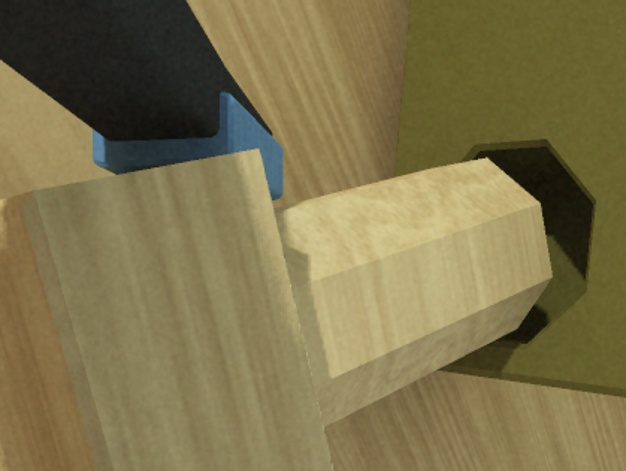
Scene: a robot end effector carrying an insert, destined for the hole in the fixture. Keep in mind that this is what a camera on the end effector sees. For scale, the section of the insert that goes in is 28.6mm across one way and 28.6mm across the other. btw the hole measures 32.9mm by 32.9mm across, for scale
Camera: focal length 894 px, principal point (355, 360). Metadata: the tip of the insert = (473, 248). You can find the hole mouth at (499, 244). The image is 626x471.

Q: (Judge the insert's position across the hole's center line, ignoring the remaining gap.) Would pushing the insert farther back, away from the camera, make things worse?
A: Yes

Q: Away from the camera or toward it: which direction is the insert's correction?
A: Toward the camera.

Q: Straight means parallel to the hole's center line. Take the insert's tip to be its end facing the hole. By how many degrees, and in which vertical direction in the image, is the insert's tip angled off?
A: 18° up

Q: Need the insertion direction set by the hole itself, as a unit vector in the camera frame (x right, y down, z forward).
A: [0.69, 0.02, 0.73]

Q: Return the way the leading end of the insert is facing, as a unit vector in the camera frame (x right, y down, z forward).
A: [0.67, -0.30, 0.68]

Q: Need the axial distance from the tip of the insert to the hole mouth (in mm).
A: 5 mm

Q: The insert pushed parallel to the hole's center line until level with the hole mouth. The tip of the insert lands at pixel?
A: (489, 251)

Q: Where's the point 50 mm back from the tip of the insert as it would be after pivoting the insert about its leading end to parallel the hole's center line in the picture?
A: (242, 205)

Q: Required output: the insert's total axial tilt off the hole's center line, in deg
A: 19°
